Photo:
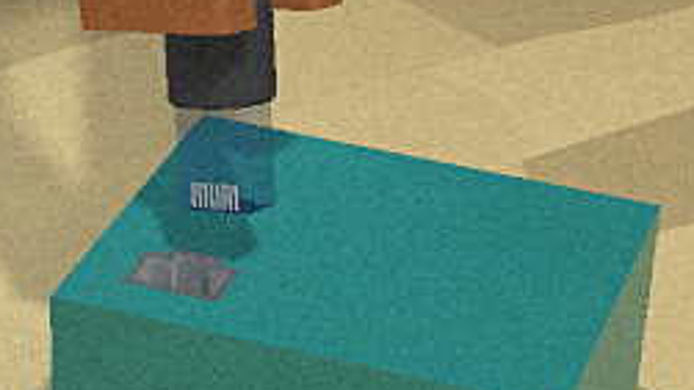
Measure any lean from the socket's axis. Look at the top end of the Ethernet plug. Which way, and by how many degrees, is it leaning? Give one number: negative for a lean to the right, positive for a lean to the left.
+4°
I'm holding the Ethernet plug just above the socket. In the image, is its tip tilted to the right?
Yes
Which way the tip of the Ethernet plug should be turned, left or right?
It should be turned to the left.
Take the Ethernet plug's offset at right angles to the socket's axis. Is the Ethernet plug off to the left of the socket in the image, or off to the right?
It's off to the right.
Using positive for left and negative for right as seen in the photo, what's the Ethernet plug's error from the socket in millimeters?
-6.4 mm
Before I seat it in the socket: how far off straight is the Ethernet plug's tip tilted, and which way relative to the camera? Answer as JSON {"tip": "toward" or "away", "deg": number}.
{"tip": "toward", "deg": 18}
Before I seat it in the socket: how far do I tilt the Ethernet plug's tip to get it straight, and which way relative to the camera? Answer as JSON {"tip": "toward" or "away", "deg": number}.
{"tip": "away", "deg": 18}
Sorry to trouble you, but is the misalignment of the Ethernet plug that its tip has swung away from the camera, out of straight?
No
